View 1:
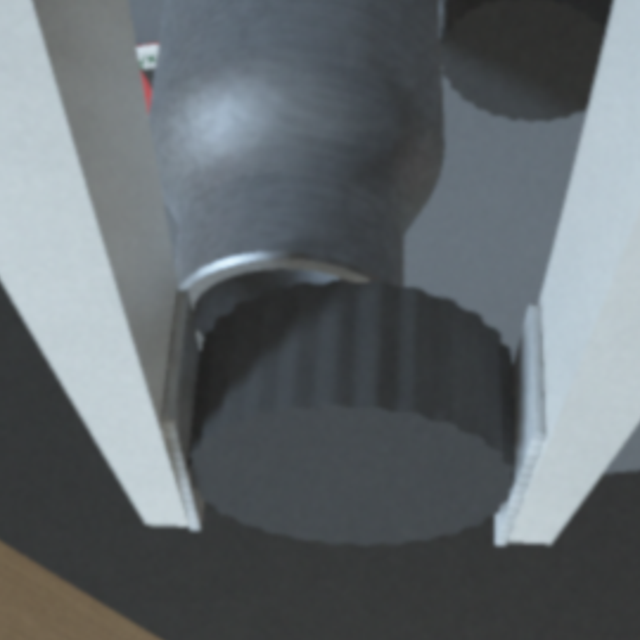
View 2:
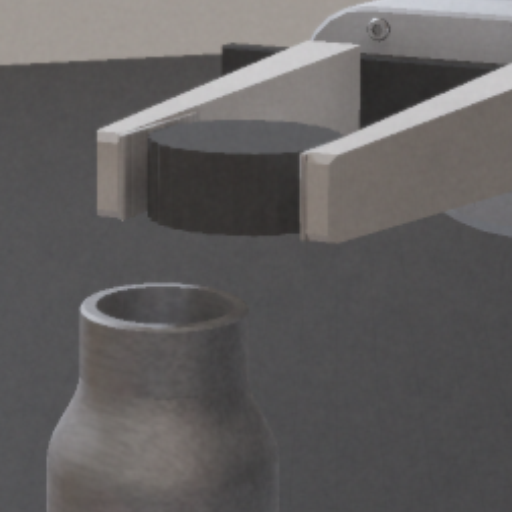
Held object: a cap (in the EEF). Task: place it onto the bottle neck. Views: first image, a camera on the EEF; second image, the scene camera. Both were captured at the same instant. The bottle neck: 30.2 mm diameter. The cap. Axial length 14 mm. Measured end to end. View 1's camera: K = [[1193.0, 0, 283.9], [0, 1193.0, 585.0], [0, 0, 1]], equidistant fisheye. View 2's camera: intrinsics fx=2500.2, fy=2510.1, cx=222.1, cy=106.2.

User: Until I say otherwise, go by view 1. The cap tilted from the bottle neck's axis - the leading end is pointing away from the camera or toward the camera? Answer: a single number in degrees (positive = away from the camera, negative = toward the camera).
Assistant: 2

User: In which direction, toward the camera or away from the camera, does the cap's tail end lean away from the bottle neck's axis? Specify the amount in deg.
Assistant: Toward, 2 deg

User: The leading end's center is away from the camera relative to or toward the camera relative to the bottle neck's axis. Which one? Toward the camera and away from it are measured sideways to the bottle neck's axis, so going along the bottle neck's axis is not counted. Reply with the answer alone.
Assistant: Toward
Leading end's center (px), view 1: [355, 367]
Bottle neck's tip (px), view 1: [287, 320]
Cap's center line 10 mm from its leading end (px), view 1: [352, 446]
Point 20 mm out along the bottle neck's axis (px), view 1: [281, 461]
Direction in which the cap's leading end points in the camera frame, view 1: [0.06, -0.94, 0.34]
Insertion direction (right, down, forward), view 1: [0.04, -0.95, 0.31]
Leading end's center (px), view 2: [245, 215]
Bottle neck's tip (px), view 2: [164, 304]
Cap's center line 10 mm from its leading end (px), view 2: [246, 160]
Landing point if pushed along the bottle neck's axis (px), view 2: [244, 293]
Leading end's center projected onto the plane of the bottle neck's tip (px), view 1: [357, 261]
